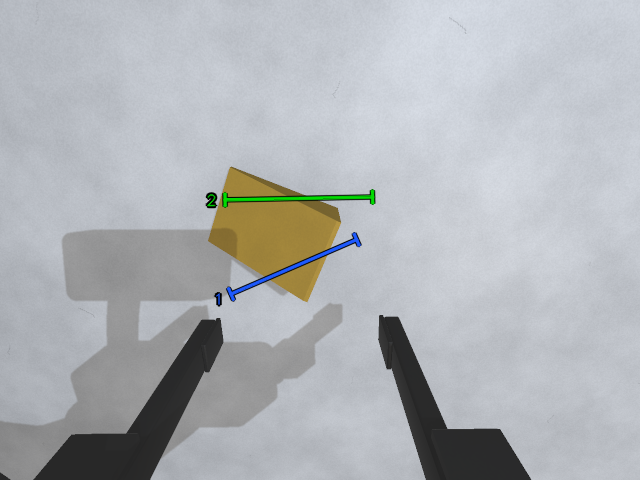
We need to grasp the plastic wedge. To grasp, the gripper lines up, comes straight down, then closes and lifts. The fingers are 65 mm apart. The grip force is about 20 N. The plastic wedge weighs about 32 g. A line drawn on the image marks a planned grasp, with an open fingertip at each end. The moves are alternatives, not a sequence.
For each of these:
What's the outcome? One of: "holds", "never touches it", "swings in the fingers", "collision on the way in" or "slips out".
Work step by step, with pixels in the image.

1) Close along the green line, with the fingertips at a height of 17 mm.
Open fingertips: (225, 199) and (372, 196)
Way in: clear.
The fingers overlap it by 10 mm from their tips.
They meet a corner or a slope.
That's too steep for friction to hold.
Answer: slips out

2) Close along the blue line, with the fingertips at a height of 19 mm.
Open fingertips: (230, 294) and (356, 239)
Way in: clear.
The fingers overlap it by 10 mm from their tips.
They meet a corner or a slope.
That's too steep for friction to hold.
Answer: slips out
